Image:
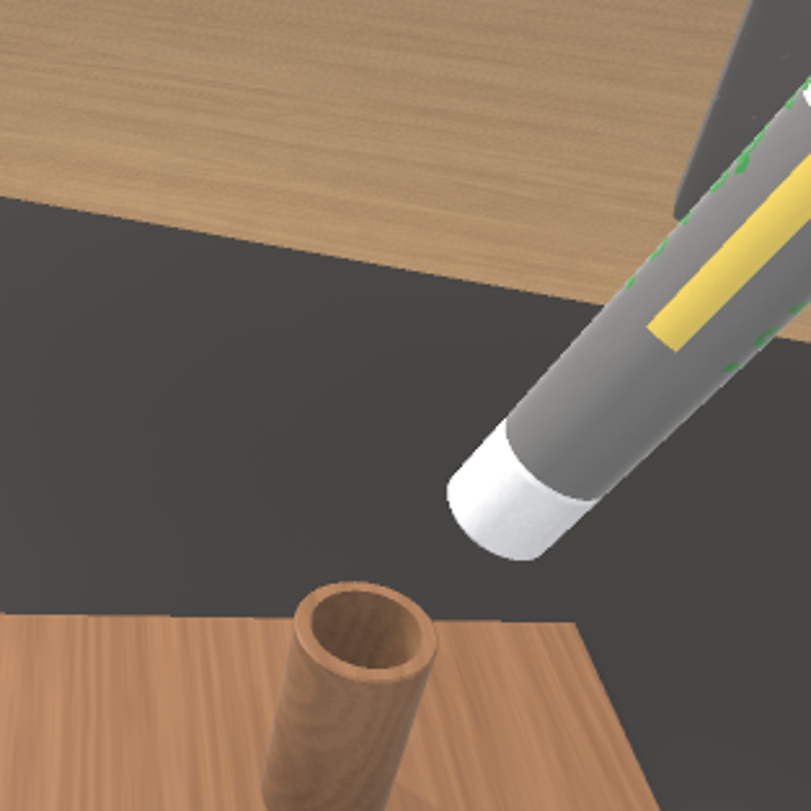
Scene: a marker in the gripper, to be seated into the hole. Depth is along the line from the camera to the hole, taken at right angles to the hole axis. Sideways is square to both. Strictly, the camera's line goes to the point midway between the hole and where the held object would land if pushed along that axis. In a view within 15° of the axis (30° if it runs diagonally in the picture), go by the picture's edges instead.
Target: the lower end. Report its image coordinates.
[494, 517]
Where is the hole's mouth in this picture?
[366, 628]
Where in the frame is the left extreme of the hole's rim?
[312, 612]
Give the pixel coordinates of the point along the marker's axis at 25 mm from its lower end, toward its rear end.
[609, 399]
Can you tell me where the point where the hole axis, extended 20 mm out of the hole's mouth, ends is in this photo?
[392, 528]
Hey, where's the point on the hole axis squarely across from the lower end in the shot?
[392, 529]
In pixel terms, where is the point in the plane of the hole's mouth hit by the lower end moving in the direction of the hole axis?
[460, 616]
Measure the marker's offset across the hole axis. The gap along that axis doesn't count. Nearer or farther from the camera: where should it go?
nearer
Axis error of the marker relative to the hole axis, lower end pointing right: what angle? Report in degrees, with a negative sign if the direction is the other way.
-20.4
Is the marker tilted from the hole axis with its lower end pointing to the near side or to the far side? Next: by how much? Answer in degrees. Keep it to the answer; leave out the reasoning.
2.8° to the far side
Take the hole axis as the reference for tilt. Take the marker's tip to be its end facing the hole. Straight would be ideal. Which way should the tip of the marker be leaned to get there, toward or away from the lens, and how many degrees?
Toward the lens, 2.8°
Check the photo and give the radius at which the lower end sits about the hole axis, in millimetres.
15.8
